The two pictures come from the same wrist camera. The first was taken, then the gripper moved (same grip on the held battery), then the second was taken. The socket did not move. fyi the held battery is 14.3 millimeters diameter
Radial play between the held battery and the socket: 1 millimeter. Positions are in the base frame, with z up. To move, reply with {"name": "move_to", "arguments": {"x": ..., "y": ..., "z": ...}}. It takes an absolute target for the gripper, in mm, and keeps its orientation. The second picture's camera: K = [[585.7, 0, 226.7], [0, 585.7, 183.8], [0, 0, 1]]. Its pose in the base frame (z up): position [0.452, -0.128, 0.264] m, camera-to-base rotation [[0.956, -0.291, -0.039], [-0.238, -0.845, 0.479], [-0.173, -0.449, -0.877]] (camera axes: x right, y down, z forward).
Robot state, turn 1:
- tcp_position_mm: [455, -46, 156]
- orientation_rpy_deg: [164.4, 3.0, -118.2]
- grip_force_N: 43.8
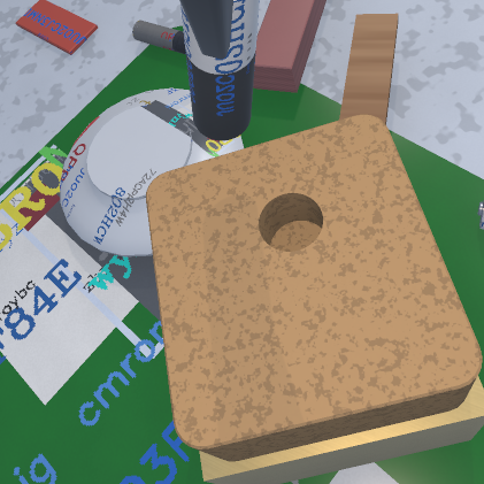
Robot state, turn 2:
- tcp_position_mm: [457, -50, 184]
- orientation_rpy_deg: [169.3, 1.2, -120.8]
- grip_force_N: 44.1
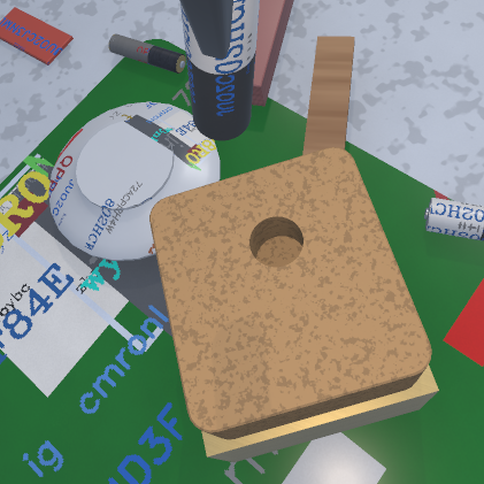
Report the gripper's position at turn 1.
[455, -46, 156]
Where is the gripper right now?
[457, -50, 184]
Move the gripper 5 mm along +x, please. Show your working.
Now at [457, -50, 184]
Move by [5, 0, 0]
x: 457 + 5 = 462
y: -50 + 0 = -50
z: 184 + 0 = 184
Answer: {"name": "move_to", "arguments": {"x": 462, "y": -50, "z": 184}}
